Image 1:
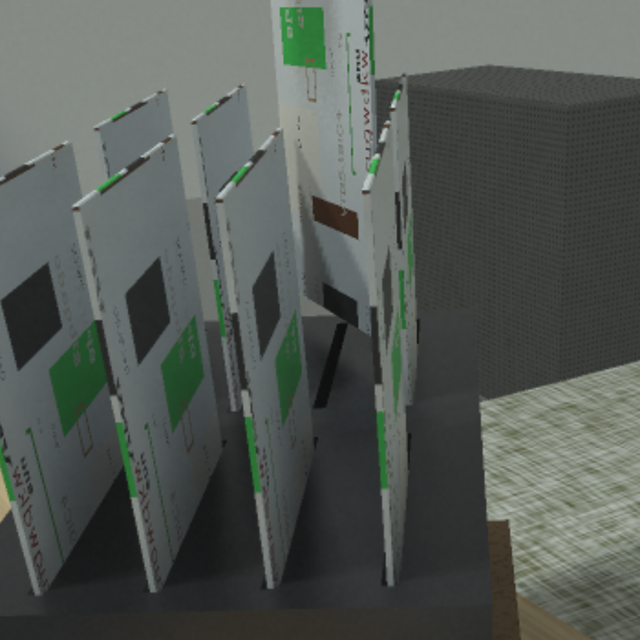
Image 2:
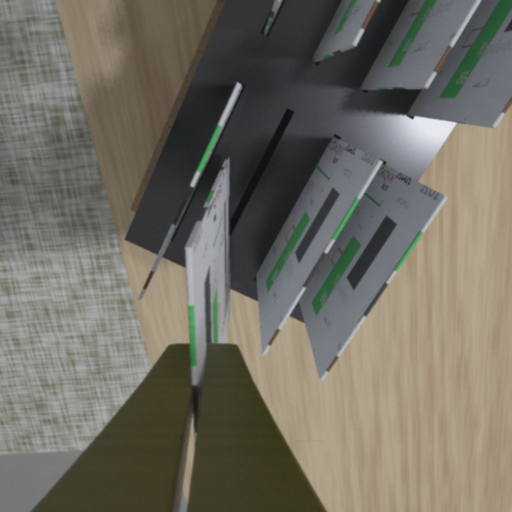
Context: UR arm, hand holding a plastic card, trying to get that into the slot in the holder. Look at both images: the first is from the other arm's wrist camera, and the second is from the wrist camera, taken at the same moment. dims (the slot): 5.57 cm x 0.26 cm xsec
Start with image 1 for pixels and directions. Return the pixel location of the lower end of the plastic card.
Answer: (333, 313)
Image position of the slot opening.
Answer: (332, 361)
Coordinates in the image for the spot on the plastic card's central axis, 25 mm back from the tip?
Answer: (327, 194)
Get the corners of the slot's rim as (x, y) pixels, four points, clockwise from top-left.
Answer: (337, 323), (348, 322), (326, 408), (312, 408)
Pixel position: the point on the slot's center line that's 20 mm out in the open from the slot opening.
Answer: (324, 265)
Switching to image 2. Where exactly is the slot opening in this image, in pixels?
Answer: (249, 190)
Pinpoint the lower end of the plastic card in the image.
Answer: (228, 240)
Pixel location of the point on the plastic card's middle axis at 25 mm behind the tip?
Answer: (222, 267)
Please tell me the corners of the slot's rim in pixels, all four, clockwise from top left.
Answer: (287, 107), (294, 111), (217, 262), (210, 259)
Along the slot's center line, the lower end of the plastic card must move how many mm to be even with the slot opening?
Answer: 5.5 mm
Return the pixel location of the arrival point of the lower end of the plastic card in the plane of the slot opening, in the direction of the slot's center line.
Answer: (229, 235)
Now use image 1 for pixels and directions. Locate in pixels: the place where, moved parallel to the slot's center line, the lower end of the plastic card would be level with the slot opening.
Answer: (335, 337)
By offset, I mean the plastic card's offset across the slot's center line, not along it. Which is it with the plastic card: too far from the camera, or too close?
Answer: Too far from the camera, 17.0 mm.
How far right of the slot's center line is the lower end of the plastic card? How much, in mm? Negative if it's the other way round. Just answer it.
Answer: +1.3
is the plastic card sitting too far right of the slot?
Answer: yes
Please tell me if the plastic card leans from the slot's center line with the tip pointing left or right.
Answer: Left
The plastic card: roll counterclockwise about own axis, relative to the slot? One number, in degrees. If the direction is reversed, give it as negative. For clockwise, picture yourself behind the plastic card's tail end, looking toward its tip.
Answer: +27
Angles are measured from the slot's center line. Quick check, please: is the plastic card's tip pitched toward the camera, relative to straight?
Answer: Yes
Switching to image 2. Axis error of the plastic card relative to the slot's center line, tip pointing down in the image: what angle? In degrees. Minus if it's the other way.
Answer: -1
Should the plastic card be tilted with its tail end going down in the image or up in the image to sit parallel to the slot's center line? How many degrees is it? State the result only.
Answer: 1 deg up
